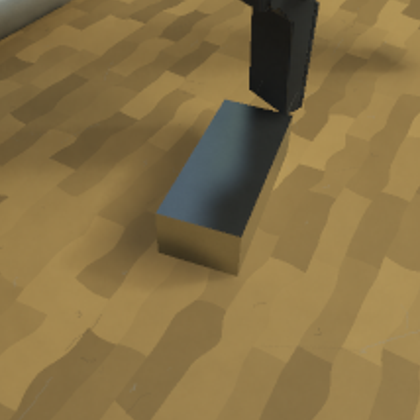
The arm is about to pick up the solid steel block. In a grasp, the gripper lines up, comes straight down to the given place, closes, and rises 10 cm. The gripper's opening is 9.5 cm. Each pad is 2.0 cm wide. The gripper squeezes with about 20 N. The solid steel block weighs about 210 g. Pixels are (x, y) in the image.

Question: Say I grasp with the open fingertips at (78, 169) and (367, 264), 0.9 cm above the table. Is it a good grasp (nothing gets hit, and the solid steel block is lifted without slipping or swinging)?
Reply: Yes.
